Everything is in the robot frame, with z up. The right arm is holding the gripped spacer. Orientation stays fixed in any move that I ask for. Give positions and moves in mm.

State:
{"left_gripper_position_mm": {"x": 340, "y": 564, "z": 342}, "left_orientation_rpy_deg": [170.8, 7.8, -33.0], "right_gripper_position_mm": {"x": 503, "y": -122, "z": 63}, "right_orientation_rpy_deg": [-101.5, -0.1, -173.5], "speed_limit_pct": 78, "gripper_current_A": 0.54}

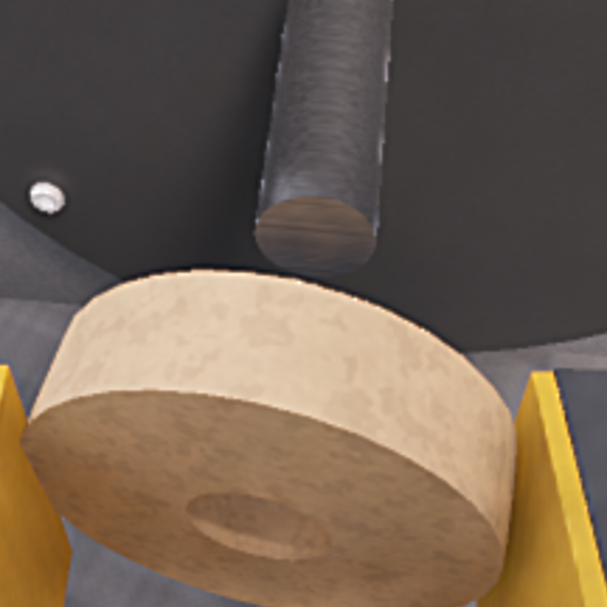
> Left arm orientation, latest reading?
[170.8, 7.8, -33.0]
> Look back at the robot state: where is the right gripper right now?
{"x": 503, "y": -122, "z": 63}
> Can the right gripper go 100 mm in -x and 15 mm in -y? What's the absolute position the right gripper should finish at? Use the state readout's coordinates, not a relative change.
{"x": 403, "y": -137, "z": 63}
